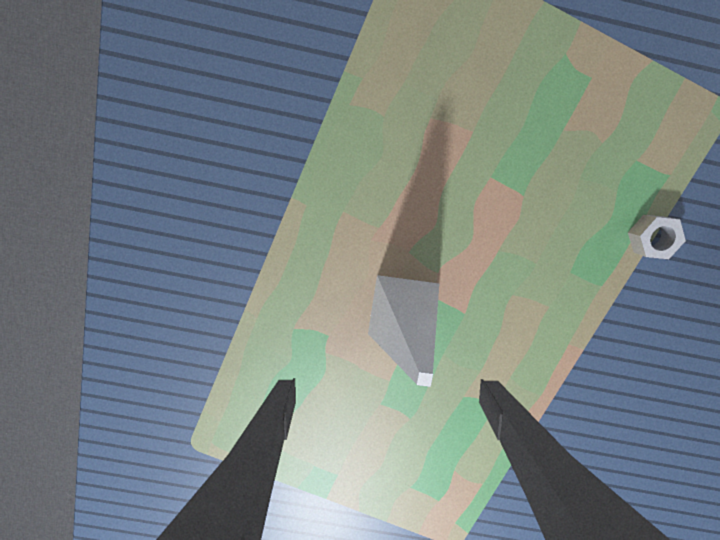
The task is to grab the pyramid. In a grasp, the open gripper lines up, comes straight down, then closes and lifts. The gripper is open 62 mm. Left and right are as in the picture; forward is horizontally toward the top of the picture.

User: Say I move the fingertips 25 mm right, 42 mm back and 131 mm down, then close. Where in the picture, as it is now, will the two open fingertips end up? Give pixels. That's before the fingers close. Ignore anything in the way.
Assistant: (362, 345) and (458, 346)

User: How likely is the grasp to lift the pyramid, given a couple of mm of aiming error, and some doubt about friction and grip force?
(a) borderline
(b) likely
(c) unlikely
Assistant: b
